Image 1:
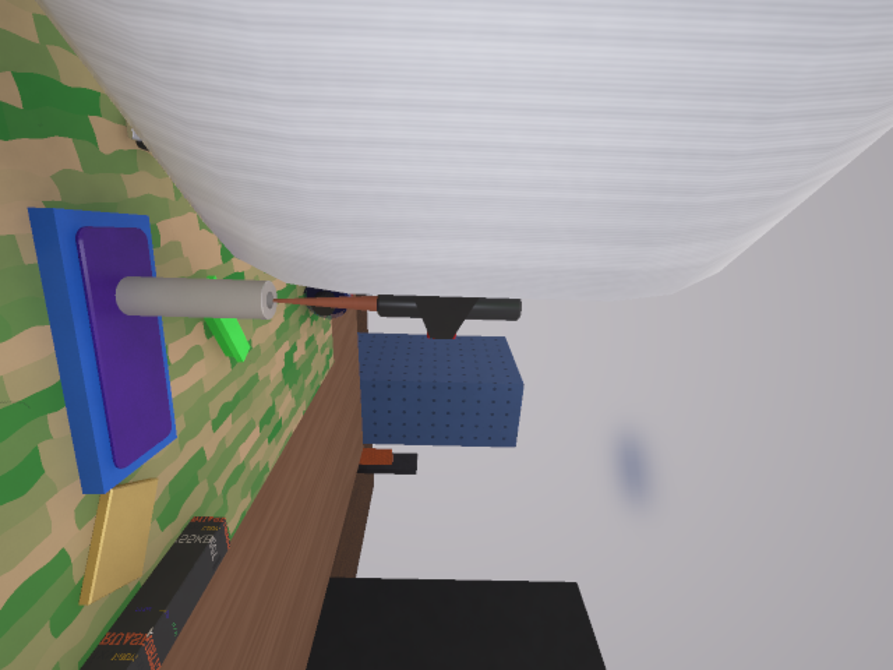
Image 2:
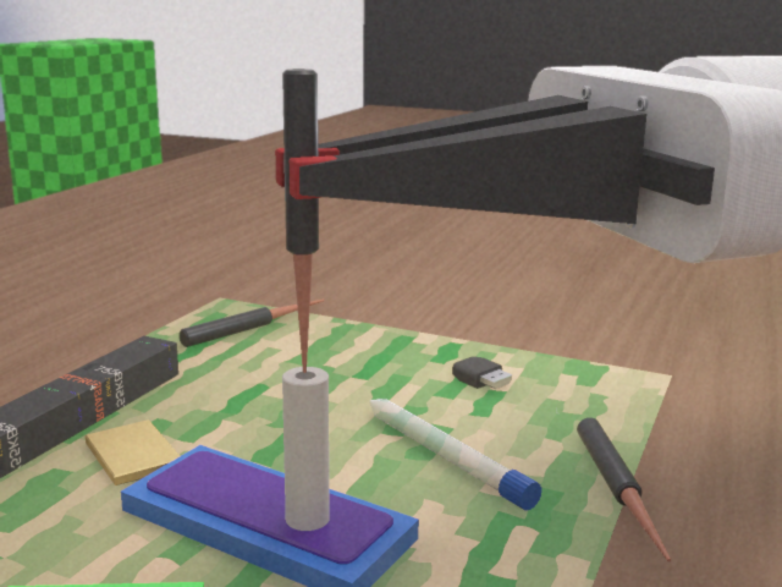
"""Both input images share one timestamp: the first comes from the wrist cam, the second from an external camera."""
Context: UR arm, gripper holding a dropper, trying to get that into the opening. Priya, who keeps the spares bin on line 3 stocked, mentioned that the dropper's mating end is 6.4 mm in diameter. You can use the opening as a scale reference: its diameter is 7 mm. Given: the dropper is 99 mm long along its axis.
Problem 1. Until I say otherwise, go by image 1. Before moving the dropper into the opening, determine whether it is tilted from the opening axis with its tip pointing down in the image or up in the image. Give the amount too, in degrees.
0.0°

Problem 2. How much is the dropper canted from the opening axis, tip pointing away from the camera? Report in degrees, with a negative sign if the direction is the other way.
0.0

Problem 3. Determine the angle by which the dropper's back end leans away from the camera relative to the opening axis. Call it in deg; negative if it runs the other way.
0.0

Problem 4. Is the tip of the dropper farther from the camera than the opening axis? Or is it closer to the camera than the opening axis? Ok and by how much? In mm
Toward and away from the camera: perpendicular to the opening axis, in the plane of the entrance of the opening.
0 mm
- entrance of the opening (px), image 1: [270, 300]
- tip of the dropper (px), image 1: [273, 300]
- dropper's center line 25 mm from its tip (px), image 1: [336, 302]
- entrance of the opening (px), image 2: [305, 375]
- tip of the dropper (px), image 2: [304, 371]
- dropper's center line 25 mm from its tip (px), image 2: [303, 301]
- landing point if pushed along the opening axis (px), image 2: [304, 375]
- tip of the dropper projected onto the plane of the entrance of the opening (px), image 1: [270, 300]
